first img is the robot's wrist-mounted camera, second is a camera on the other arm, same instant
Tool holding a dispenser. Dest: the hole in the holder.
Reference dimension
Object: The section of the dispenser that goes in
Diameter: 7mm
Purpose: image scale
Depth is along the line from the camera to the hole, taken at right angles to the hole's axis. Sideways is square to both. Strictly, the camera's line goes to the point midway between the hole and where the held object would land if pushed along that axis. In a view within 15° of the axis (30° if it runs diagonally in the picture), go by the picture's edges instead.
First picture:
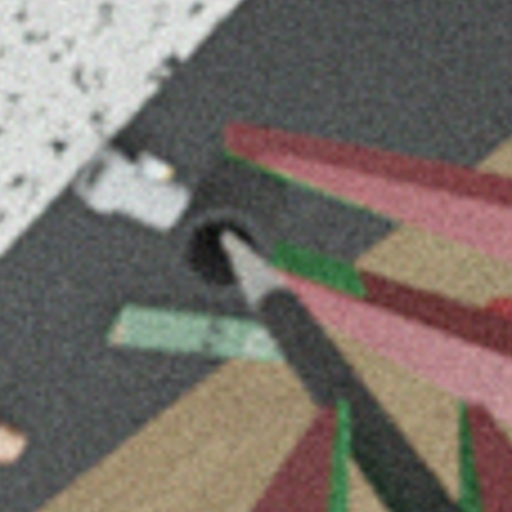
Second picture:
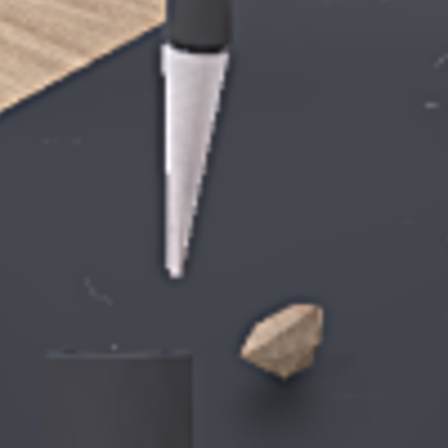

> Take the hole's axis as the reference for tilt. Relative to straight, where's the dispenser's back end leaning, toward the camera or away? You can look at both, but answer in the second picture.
It's leaning toward the camera.

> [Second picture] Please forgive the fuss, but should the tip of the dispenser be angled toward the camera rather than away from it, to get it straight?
Yes

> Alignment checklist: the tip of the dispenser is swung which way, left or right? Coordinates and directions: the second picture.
left

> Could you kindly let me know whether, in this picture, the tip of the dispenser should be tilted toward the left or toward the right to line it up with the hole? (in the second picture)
The tip should be tilted toward the right.

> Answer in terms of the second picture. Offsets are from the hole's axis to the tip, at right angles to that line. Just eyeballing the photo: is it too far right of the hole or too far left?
It's too far right.

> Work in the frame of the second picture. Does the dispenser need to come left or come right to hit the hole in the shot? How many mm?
Left, 6.6 mm
